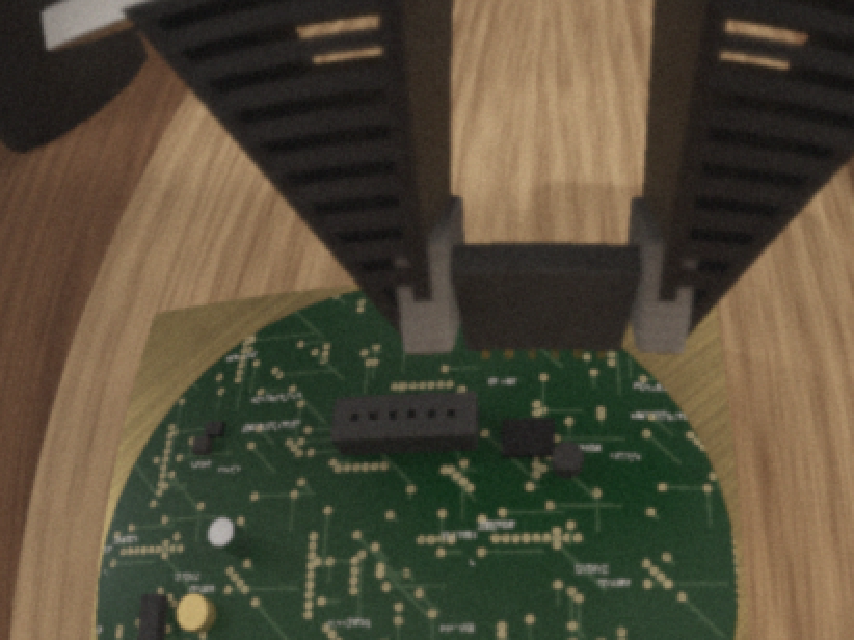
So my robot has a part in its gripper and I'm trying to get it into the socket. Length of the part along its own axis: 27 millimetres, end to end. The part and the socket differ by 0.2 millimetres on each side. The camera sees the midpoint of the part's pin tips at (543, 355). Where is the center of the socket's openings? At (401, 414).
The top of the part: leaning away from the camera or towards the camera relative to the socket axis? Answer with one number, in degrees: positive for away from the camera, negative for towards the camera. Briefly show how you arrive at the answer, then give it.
If it were straight, the part would be seen about 33° from end-on
It's seen about 25° from end-on
Its top leans 33 - 25 = 8° towards the camera, so its lower end points away from the camera
Answer: -8

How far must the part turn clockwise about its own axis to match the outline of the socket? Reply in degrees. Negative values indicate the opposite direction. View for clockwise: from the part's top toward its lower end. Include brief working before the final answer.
Across its lower end, its midline runs from (482, 355) to (604, 355)
Matched to the socket, that would run from (482, 355) to (604, 355)
So it's rolled about 0°
Answer: 0

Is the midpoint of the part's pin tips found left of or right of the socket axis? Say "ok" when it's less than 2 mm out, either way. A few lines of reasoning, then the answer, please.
Lower end at (543, 355), socket at (401, 414)
Gap along the axis ≈ 15.9 mm
Pushed straight in, it lands at (543, 403)
Its miss has a component of 141.4 px right
Scale that way ≈ 5.74 px/mm
Offset = 141.4 / 5.74 = 24.6 mm
Answer: Right

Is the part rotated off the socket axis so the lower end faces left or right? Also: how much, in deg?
Right, 1°
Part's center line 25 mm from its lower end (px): (545, 267)
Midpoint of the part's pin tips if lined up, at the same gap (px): (382, 367)
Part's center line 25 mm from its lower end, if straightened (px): (544, 247)
